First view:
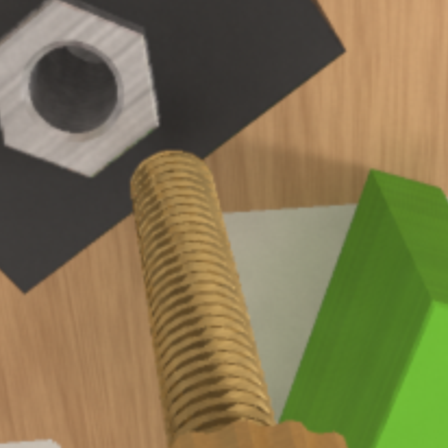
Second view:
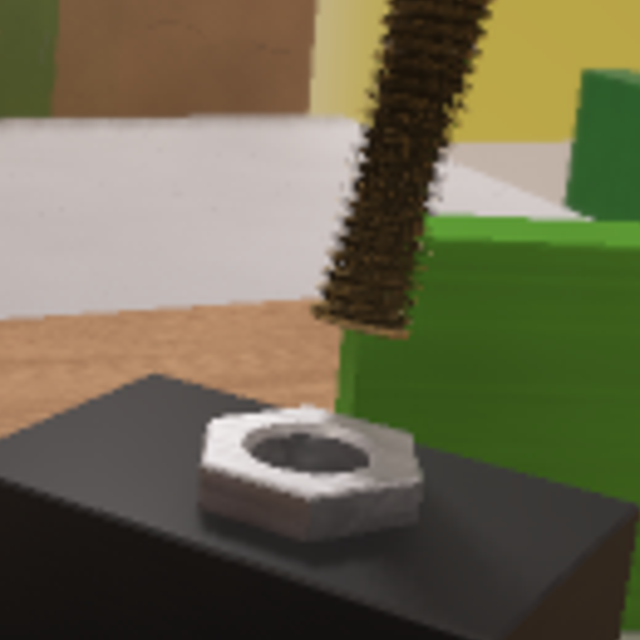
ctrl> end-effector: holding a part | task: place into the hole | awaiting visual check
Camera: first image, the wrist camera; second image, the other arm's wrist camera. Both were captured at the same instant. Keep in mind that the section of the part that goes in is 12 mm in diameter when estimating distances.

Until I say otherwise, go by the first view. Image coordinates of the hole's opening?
(72, 92)
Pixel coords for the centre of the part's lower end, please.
(171, 185)
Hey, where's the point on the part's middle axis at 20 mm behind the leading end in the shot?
(189, 273)
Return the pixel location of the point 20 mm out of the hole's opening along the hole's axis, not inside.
(57, 137)
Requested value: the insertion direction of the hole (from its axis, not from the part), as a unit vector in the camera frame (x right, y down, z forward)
[-0.09, -0.49, 0.87]
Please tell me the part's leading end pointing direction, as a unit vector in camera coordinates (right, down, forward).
[-0.19, -0.67, 0.72]
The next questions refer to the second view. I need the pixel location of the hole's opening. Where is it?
(311, 447)
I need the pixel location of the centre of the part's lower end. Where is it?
(358, 327)
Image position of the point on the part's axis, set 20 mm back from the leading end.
(403, 149)
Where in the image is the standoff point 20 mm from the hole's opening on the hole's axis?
(326, 259)
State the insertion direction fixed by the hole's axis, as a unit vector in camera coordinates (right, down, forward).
[-0.06, 0.93, 0.36]
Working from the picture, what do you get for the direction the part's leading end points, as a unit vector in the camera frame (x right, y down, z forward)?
[-0.23, 0.96, 0.17]
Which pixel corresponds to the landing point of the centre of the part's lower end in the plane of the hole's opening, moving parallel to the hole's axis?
(352, 395)
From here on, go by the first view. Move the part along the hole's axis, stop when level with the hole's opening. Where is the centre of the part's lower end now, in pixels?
(172, 165)
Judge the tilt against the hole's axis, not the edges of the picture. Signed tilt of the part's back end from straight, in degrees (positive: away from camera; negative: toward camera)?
+11.6°
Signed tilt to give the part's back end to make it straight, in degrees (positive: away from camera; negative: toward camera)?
-11.6°
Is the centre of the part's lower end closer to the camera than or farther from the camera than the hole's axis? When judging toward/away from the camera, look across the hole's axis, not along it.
farther
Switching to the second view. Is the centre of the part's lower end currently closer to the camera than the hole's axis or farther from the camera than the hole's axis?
farther
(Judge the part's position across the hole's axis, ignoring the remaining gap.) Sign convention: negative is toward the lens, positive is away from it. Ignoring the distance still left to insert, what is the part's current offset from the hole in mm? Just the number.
16.9
